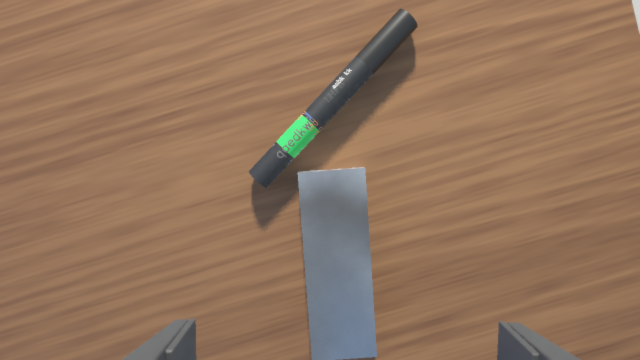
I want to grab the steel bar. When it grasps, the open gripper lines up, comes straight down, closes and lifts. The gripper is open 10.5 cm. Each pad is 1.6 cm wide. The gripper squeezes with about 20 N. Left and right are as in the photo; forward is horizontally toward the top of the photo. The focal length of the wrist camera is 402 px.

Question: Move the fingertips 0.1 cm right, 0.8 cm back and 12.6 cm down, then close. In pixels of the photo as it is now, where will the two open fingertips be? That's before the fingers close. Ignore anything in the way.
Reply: (256, 261) and (414, 262)

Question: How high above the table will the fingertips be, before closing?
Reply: 0.8 cm

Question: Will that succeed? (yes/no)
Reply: yes
